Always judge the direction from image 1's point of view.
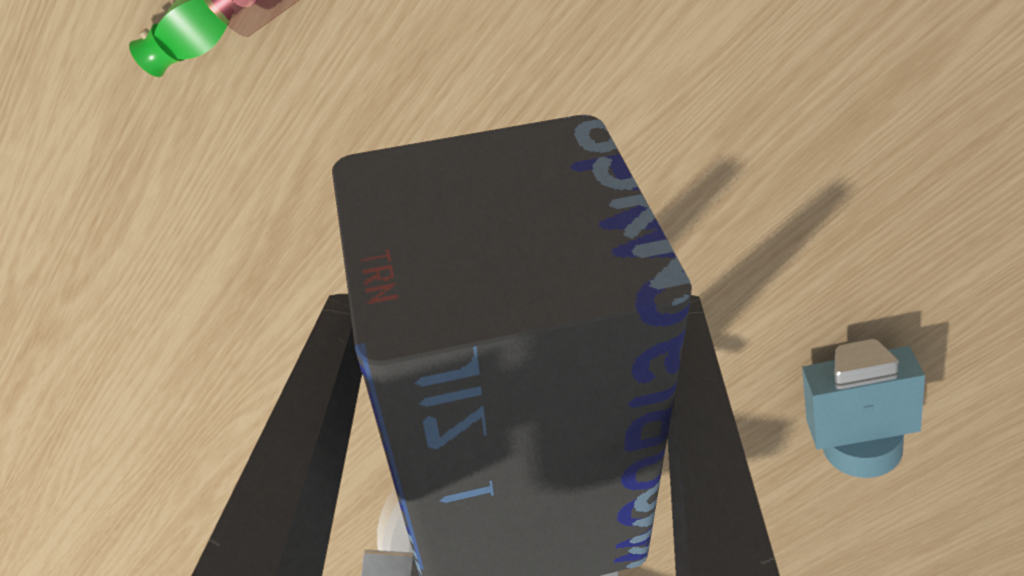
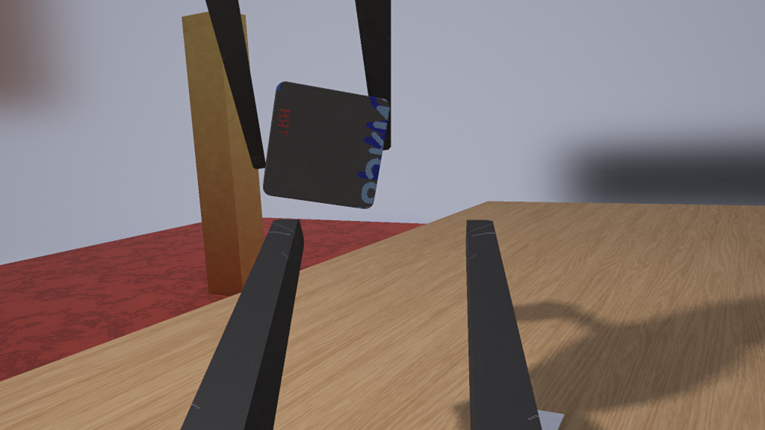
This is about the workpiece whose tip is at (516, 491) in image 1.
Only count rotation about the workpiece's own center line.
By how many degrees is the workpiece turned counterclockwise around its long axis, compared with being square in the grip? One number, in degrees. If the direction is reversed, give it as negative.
17
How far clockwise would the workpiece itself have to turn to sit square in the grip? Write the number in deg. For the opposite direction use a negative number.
17
